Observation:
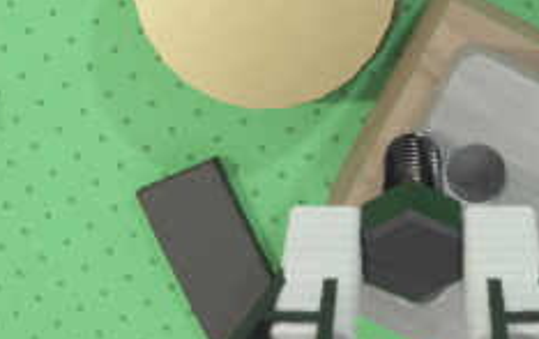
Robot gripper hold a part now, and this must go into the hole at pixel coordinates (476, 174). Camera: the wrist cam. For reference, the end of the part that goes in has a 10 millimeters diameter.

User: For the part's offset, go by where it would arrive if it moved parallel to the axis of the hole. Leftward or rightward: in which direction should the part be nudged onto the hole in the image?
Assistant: Rightward

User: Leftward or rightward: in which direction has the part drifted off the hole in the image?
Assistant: Leftward

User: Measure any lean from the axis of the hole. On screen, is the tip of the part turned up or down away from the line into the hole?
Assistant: up

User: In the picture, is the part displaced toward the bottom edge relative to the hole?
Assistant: No
